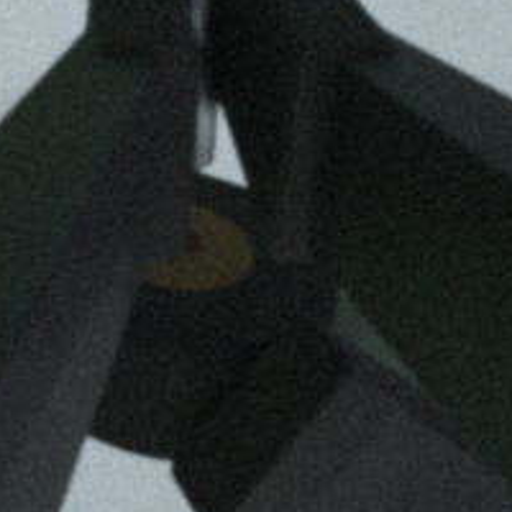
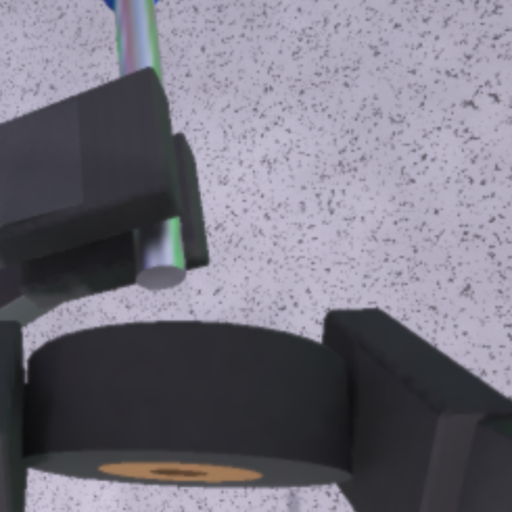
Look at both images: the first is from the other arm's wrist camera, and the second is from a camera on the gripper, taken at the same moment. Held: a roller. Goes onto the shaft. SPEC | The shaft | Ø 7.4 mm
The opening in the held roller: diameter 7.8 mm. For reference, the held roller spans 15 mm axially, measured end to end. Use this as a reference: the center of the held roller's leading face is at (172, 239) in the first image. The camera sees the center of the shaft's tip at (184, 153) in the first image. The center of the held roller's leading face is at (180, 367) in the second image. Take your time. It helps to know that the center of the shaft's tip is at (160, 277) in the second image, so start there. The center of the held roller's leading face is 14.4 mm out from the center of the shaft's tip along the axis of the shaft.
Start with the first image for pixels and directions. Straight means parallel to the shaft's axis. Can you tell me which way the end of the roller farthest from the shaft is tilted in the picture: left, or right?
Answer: Left
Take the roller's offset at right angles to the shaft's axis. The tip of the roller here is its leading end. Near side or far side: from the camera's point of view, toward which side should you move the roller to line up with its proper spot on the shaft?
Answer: Near side
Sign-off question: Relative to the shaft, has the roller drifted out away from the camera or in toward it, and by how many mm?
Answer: Out away from the camera, 1 mm
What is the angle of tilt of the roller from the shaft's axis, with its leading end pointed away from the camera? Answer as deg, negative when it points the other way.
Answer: +9
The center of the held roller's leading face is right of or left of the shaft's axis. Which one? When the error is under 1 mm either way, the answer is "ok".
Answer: ok
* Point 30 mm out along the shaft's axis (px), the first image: (171, 336)
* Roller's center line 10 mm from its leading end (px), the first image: (164, 305)
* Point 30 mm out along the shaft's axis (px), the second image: (180, 478)
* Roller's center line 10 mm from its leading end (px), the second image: (179, 439)
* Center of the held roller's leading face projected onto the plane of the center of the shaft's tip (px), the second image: (170, 277)
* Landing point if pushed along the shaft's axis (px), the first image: (178, 147)
